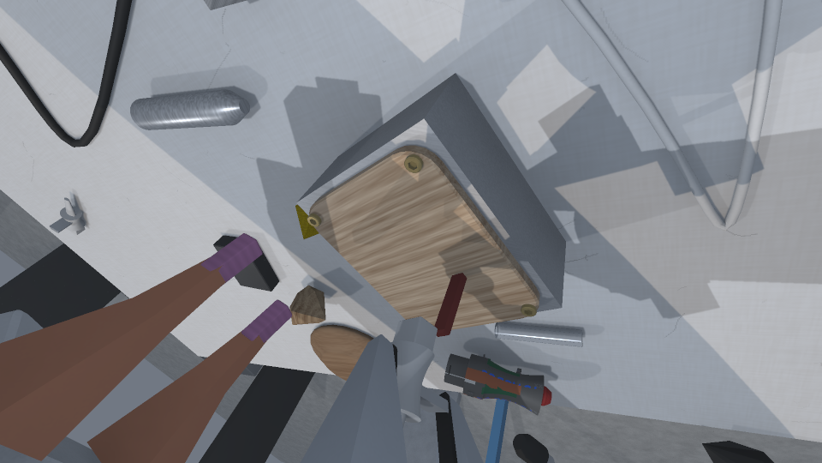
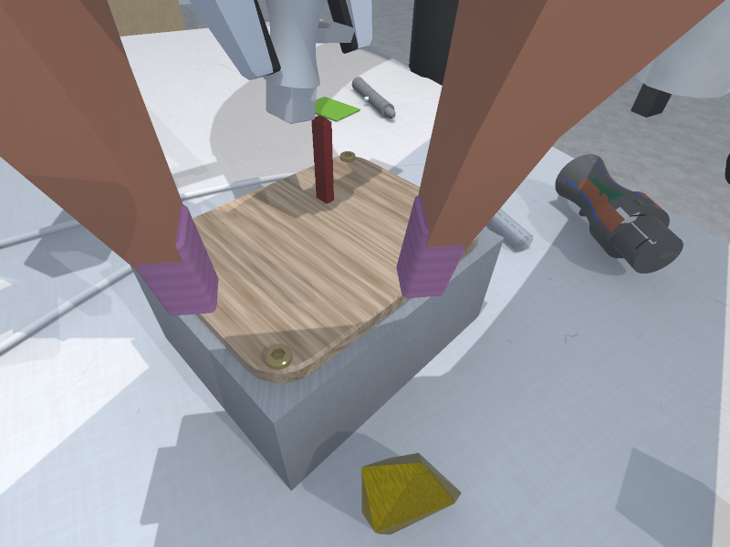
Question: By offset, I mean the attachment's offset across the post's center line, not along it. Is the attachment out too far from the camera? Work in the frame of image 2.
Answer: No

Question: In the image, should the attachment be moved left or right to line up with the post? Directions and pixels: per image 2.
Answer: Right

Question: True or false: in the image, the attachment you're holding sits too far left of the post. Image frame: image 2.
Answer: True

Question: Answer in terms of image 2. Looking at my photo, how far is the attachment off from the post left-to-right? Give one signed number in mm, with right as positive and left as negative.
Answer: -8.3 mm

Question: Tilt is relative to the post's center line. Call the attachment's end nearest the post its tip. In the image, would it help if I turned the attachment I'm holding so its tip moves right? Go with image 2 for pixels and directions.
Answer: Yes

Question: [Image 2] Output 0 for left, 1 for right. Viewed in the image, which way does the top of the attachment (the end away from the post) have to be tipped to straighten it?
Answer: 0

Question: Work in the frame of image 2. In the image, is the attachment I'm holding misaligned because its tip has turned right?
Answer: No

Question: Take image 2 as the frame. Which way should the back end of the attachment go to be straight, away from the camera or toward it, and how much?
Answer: Toward the camera, 5 degrees.

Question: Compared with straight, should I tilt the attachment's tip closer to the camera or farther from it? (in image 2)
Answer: Farther from the camera.
